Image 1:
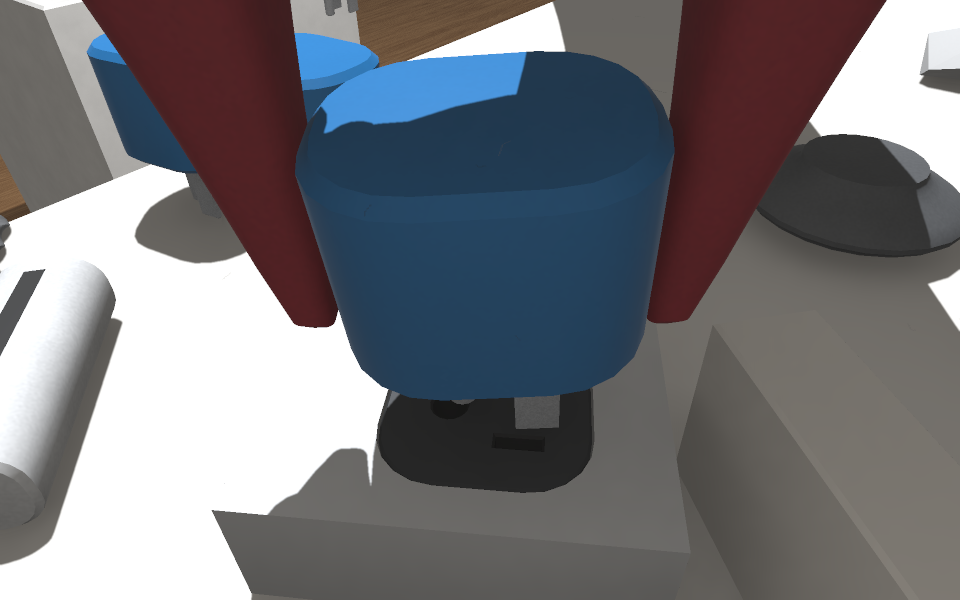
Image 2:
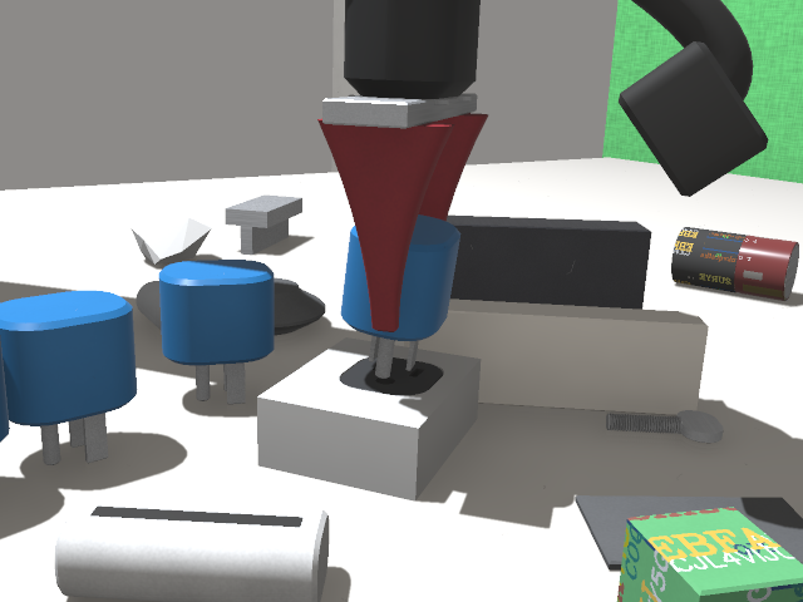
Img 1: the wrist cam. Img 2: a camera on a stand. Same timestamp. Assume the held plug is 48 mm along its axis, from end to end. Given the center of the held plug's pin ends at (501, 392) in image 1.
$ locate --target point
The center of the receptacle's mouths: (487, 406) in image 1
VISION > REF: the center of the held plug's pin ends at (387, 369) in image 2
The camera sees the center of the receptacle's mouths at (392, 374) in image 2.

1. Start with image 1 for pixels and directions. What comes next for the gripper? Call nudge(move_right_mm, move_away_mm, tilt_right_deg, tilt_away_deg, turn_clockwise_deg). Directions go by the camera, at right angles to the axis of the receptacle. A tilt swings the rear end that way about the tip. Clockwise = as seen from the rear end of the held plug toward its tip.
nudge(-2.1, -2.3, 3, 7, 6)
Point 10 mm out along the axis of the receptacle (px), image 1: (486, 359)
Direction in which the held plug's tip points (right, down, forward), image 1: [0.07, 0.70, 0.71]
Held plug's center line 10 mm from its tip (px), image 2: (391, 340)
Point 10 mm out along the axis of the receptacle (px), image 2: (393, 345)
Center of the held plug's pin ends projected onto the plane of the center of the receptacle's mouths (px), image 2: (387, 371)
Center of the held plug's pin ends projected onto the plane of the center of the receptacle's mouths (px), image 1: (501, 395)
